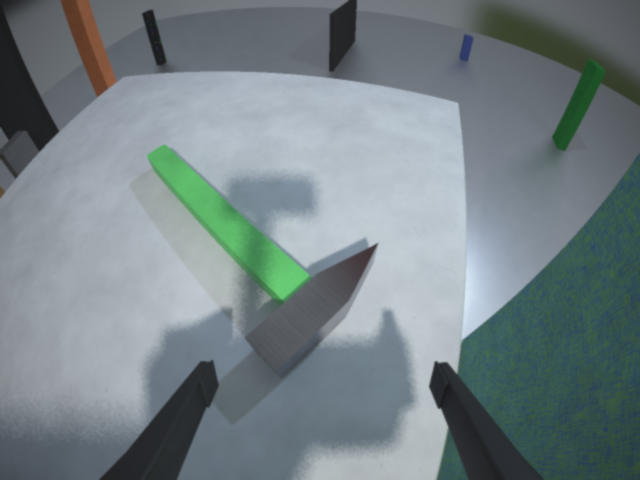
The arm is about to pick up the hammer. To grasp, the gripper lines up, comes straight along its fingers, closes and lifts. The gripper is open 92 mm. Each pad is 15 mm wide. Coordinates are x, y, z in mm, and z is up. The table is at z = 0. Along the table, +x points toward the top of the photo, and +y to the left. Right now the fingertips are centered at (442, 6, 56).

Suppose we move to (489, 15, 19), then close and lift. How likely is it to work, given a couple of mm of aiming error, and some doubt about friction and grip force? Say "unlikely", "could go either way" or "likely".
could go either way
